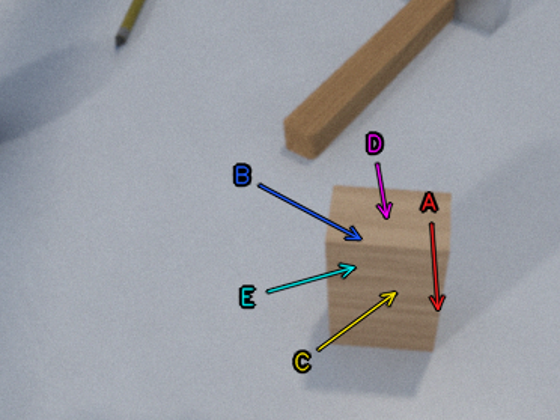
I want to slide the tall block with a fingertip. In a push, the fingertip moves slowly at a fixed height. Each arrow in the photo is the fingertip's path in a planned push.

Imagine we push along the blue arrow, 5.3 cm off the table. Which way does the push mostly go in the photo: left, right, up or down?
right

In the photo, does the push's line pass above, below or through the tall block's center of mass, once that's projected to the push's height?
Through it

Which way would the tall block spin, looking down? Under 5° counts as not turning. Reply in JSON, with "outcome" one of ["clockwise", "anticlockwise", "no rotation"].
{"outcome": "no rotation"}
